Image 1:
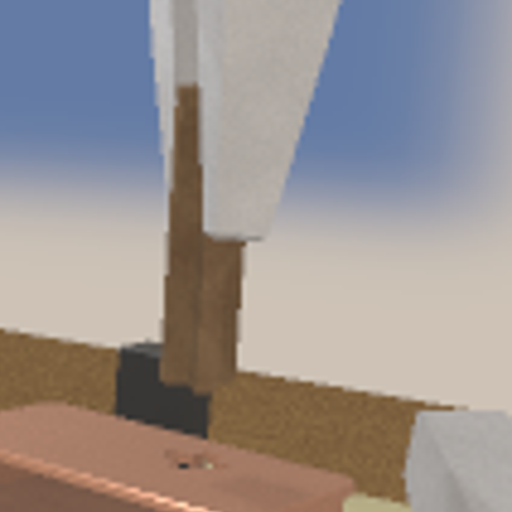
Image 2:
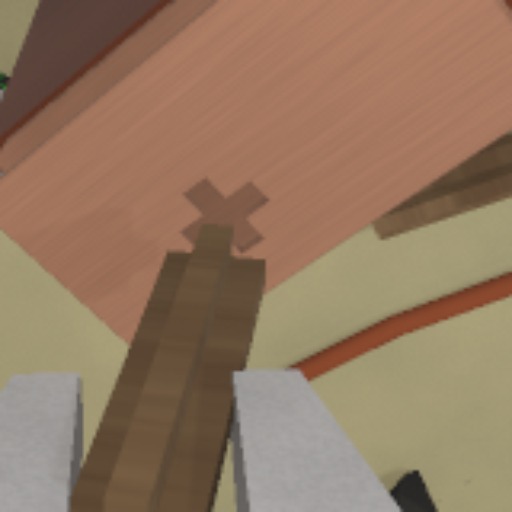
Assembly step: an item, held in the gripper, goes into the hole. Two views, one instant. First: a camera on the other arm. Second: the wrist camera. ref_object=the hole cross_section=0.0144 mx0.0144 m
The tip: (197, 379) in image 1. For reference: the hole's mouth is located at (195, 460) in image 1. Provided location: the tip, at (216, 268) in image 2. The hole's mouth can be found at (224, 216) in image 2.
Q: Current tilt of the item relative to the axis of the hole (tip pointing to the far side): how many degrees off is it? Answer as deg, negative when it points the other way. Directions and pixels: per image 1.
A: 9

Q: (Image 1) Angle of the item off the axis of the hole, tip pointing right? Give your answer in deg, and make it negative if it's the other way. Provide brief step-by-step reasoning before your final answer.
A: Tip at (197, 379)
20 mm back along its center line: (203, 282)
If it were straight, that would be at (205, 279)
The difference has a component of 1.8 px left
At about 5.22 px/mm, that's 1.8 / 5.22 = 0.3 mm
Its tail end leans asin(0.3 / 20) = 1° that way, so its tip points right
=> 1

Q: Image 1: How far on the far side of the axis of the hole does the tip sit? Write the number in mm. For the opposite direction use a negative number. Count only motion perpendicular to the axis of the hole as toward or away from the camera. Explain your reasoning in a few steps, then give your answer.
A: Image 1: tip at (197, 379), hole at (195, 460)
Image 2: tip at (216, 268), hole at (224, 216)
Let g be the gap along the axis, d the offset away from image 1's camera, and s the offset to the right in image 1
s ≈ -1.0 mm
In image 1 it looks 15.7 mm out along the axis: 0.97 g + 0.26 d = 15.7
In image 2 it looks -1.1 mm across the axis (right is positive): 0.96 d - 0.29 s = -1.1
Solving: g = 16.6 mm, d = -1.4 mm
=> -1.4

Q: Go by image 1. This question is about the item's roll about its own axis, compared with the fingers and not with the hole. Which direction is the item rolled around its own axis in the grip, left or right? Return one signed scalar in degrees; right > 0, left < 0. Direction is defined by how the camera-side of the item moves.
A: -1
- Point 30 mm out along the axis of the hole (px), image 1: (208, 312)
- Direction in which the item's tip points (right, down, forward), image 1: [-0.02, 0.95, 0.32]
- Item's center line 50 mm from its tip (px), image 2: (143, 503)
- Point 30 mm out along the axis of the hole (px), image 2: (223, 332)
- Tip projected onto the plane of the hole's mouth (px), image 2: (217, 208)
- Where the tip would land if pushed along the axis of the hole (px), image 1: (190, 461)

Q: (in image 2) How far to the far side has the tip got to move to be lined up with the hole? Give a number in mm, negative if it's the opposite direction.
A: 1.4

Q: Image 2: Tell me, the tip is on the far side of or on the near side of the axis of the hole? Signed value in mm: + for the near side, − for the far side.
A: 1.4
